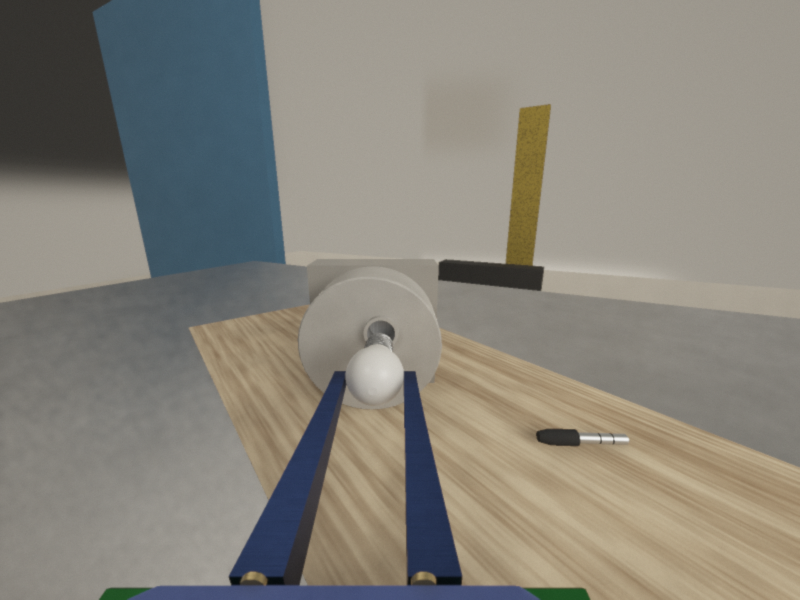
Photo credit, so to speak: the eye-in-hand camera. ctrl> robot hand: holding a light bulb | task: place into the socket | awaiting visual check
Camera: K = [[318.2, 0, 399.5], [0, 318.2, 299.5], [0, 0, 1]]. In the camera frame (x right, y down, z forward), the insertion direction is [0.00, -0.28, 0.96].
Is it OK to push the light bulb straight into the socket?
Yes. It's lined up and straight, so guide it straight in.
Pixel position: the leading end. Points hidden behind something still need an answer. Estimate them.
(379,345)
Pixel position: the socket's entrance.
(381,333)
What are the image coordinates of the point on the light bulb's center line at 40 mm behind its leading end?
(374,380)
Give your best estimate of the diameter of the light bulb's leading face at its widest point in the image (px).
26 px
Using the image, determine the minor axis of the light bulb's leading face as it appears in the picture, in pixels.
24 px
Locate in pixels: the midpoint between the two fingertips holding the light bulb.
(375,374)
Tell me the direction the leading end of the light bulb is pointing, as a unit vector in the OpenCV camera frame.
[0.00, -0.27, 0.96]
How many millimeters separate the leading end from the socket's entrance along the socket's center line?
19 mm
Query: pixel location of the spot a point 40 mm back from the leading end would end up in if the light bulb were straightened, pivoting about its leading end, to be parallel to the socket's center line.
(374,380)
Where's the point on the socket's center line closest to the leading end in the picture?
(379,345)
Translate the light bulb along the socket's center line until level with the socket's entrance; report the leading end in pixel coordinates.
(381,333)
